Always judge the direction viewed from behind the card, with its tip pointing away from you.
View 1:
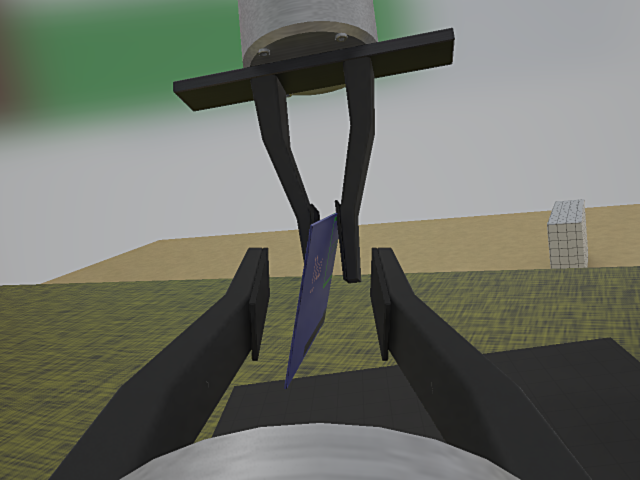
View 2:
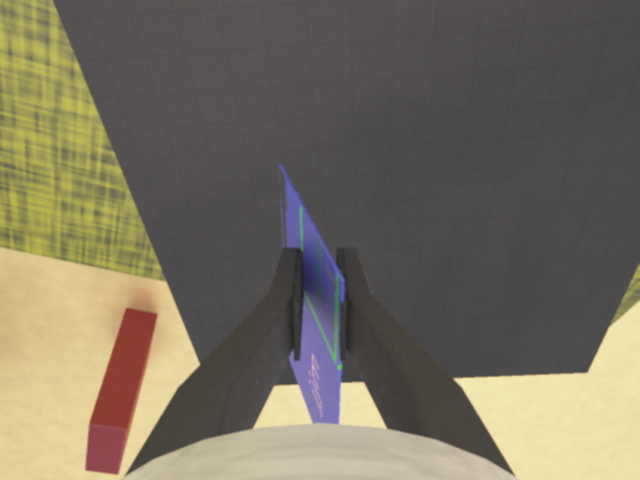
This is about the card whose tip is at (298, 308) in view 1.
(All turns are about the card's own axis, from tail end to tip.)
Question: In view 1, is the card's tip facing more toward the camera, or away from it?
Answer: toward
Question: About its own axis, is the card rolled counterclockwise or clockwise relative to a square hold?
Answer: counterclockwise
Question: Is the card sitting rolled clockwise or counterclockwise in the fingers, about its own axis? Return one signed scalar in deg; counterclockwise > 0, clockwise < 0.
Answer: 18
